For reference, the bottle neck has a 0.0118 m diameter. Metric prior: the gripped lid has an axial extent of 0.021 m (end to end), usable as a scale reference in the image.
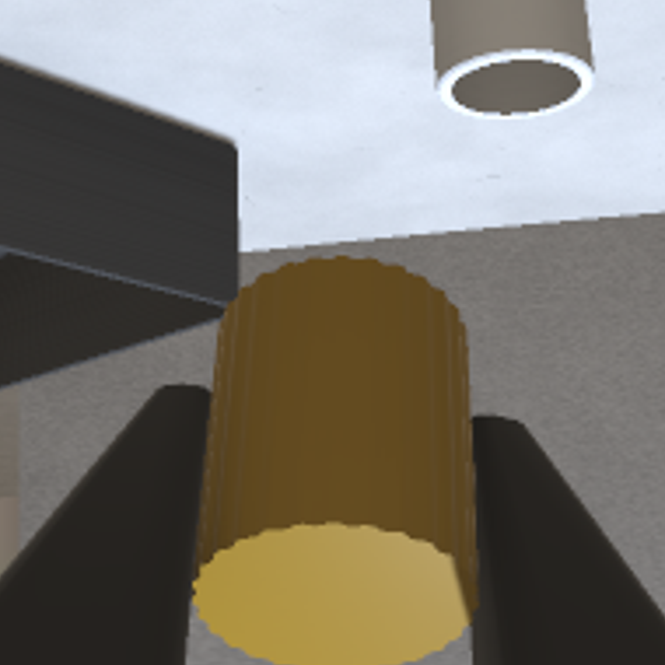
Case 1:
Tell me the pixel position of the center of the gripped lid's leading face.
[342, 344]
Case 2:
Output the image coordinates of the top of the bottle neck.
[516, 88]
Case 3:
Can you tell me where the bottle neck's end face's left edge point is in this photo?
[436, 93]
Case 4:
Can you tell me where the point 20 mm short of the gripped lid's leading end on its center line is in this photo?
[335, 595]
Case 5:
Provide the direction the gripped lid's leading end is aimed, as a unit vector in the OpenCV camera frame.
[0.02, -0.76, 0.65]
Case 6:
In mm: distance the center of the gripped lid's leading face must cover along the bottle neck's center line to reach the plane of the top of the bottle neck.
19 mm
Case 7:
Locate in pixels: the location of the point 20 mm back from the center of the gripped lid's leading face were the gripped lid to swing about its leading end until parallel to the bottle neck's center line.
[355, 638]
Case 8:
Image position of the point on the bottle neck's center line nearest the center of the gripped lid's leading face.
[538, 340]
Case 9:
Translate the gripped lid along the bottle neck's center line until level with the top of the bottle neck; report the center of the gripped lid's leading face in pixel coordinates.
[331, 87]
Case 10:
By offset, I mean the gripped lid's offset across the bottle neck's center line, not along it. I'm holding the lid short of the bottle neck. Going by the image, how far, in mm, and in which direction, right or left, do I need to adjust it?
13 mm, right
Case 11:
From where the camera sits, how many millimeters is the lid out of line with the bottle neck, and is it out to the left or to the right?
13 mm, to the left
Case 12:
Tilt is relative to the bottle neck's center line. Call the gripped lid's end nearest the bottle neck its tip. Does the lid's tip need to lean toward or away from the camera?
It needs to lean toward the camera.
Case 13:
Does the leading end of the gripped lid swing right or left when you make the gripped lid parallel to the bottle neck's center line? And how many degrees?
Left, 1°
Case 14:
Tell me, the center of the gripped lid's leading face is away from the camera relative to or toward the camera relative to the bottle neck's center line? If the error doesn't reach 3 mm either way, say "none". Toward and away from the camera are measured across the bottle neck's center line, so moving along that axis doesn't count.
none
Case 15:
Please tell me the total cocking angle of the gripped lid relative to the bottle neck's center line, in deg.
27°
